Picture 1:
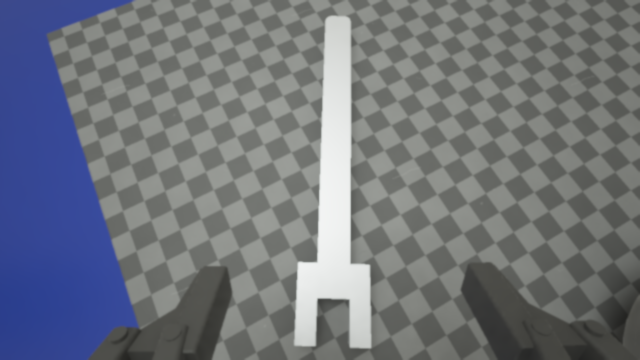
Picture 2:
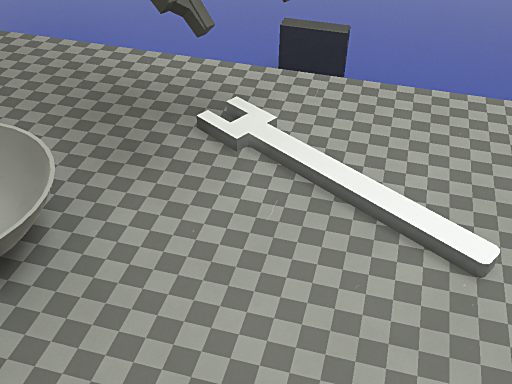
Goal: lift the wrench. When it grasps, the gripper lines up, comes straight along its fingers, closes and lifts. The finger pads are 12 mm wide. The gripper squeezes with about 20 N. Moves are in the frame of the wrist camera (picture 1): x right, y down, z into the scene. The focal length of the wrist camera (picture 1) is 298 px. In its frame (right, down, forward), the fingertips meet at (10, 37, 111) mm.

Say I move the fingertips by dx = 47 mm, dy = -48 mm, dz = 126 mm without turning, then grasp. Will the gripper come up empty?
Yes
